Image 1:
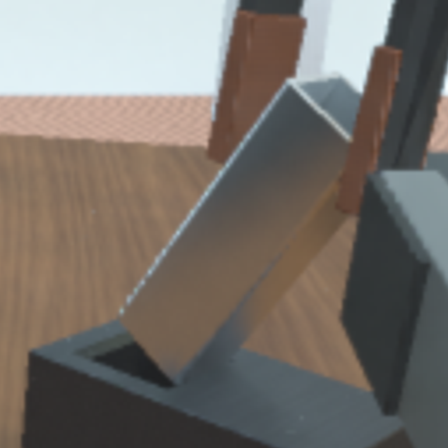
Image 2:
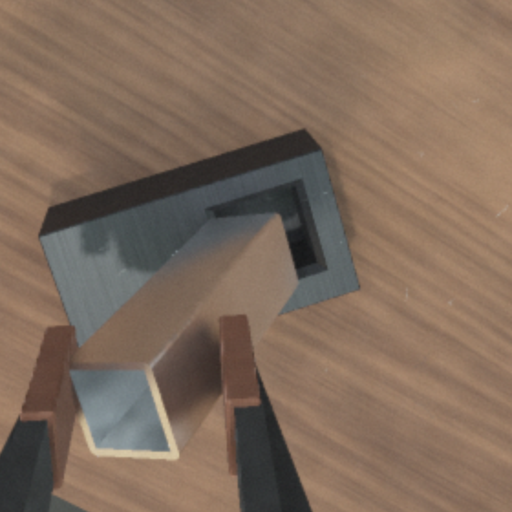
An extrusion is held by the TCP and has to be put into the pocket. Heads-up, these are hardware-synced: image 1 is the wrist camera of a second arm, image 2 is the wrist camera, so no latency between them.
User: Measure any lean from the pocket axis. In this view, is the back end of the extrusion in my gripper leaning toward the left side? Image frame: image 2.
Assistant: Yes
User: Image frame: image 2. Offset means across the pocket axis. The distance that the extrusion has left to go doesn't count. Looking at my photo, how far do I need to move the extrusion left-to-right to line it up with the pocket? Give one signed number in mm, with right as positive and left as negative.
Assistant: +4 mm
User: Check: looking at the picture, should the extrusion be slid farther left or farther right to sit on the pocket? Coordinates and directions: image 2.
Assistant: Farther right
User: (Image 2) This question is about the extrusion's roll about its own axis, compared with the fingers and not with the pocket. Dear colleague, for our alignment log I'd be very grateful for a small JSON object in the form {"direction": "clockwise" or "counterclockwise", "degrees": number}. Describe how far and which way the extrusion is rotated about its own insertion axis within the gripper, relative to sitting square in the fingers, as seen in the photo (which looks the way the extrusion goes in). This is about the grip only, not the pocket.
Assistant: {"direction": "counterclockwise", "degrees": 14.8}
